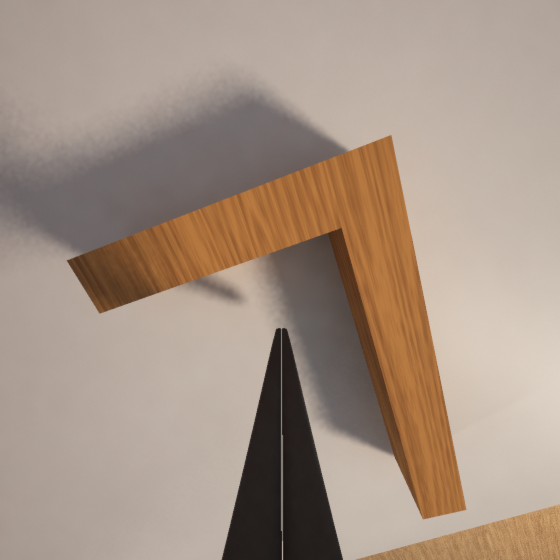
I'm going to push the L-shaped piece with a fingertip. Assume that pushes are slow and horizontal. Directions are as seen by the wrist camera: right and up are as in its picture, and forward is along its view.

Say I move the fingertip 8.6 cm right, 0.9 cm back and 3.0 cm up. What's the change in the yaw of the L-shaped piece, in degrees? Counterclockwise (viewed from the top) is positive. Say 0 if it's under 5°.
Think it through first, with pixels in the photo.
The push goes from (281, 333) to (492, 264).
In the photo, it goes mostly right.
The center of mass is at (336, 316).
The push's line passes through the center of mass.
Pushing right, through the center of mass, slides it with almost no turn.
Answer: 0
